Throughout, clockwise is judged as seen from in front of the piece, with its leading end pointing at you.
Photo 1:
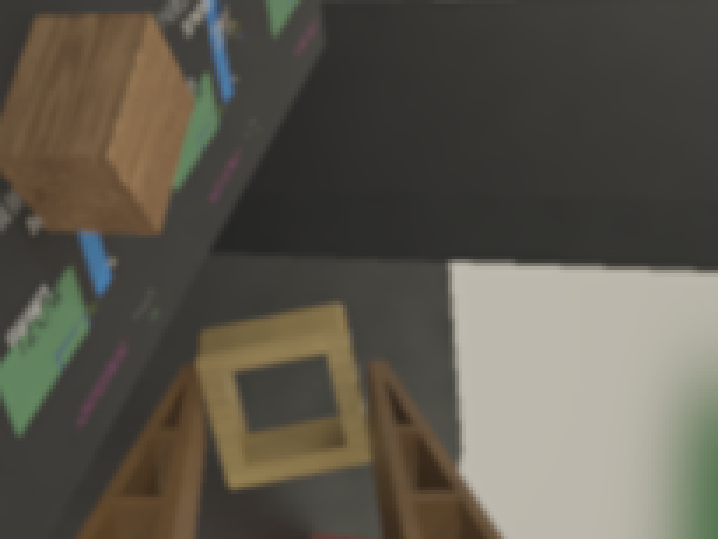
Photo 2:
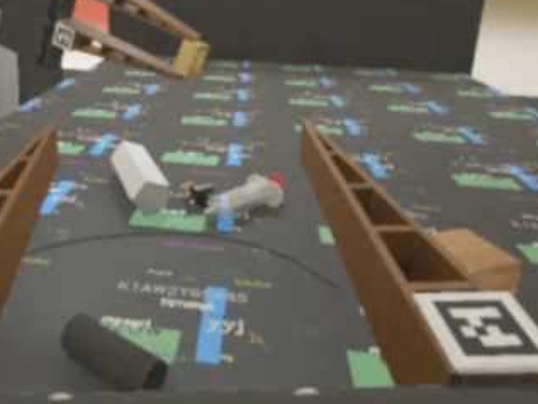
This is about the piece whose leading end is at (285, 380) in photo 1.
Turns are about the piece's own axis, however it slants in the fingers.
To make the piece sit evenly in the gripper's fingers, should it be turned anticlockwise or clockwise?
Anticlockwise
